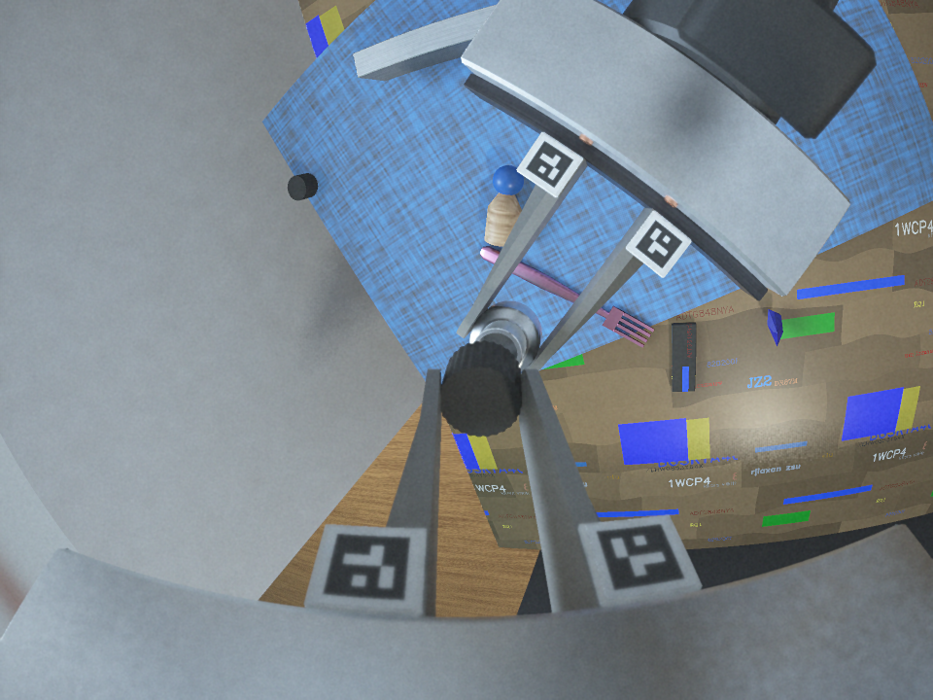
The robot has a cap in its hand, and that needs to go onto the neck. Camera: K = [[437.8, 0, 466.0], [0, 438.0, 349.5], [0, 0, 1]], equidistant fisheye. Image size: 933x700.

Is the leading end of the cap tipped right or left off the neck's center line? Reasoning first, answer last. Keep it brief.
Leading end at x=483, y=374
10 mm back along its center line: x=481, y=390
If it were straight, that would be at x=477, y=384
The difference has a component of 4.2 px right
At about 3.23 px/mm, that's 4.2 / 3.23 = 1.3 mm
Its back end leans asin(1.3 / 10) = 7° that way, so its leading end points left
=> left
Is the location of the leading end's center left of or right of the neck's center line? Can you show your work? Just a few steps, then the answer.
Leading end at x=483, y=374, neck at x=496, y=353
Gap along the axis ≈ 17.3 mm
Pushed straight on, it lands at x=493, y=360
Its miss has a component of 3.1 px left
Scale that way ≈ 2.74 px/mm
Offset = 3.1 / 2.74 = 1.1 mm
=> left
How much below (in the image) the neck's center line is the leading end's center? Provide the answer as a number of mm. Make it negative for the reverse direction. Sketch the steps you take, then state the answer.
Leading end at x=483, y=374, neck at x=496, y=353
Gap along the axis ≈ 17.3 mm
Pushed straight on, it lands at x=493, y=360
Its miss has a component of 6.7 px down in the image
Scale that way ≈ 2.67 px/mm
Offset = 6.7 / 2.67 = 2.5 mm
=> +2.5
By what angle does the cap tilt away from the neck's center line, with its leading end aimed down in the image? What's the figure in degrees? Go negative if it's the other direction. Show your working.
Leading end at x=483, y=374
10 mm back along its center line: x=481, y=390
If it were straight, that would be at x=477, y=384
The difference has a component of 5.9 px down in the image
At about 3.09 px/mm, that's 5.9 / 3.09 = 1.9 mm
Its back end leans asin(1.9 / 10) = 11° that way, so its leading end points up in the image
=> -11
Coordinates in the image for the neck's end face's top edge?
x=496, y=328
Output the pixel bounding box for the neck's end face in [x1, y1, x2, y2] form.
[470, 328, 522, 378]
